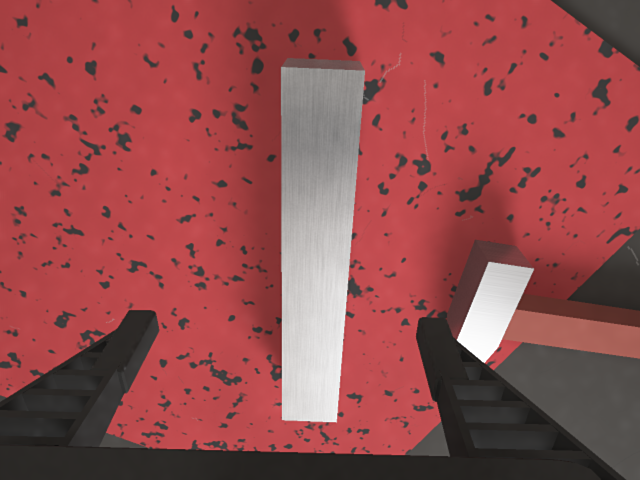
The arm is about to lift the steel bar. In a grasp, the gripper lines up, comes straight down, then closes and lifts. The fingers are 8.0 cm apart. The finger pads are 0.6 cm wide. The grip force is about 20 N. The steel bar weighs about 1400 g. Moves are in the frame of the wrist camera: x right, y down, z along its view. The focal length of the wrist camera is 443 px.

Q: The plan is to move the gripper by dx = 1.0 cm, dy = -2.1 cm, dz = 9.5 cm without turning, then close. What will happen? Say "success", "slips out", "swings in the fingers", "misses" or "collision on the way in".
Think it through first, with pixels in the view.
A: Open fingertips: (243, 248) and (396, 252)
Their height above the table: 0.5 cm
Way in: clear.
The fingers overlap it by 2.6 cm from their tips.
Width at the pads: 3.1 cm
Once gripped, the pads press on it head-on.
Weight: about 1400 g
Center of mass: (315, 266), 0.4 cm horizontally from the middle of where it's gripped
The pads can hold that.
Answer: success
